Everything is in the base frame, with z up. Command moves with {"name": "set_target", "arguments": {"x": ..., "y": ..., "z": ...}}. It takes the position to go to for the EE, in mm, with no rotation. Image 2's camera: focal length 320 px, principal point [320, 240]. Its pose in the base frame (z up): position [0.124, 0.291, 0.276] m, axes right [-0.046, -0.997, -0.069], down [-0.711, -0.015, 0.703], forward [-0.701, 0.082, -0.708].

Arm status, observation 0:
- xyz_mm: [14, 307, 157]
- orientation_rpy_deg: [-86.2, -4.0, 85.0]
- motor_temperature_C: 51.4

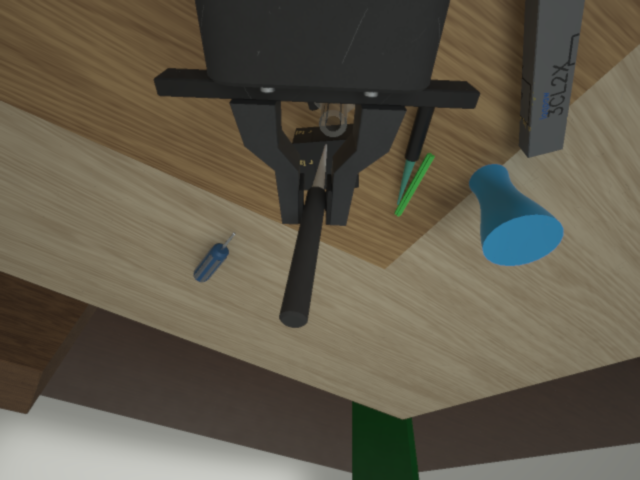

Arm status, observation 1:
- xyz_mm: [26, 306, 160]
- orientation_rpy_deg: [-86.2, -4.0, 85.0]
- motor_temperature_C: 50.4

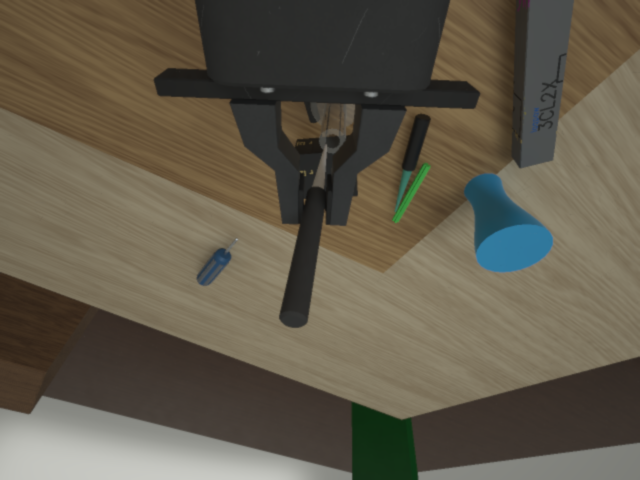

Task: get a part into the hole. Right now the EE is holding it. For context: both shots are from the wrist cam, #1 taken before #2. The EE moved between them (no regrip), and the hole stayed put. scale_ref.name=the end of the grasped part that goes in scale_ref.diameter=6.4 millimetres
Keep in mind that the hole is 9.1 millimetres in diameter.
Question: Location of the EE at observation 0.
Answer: [14, 307, 157]

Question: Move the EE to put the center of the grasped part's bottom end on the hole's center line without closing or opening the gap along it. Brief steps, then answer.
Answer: Now at [26, 306, 160]
Move by [0, -3, 0]
x: 26 + 0 = 26
y: 306 - 3 = 303
z: 160 + 0 = 160
Answer: {"name": "set_target", "arguments": {"x": 26, "y": 303, "z": 160}}

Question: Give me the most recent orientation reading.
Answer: [-86.2, -4.0, 85.0]
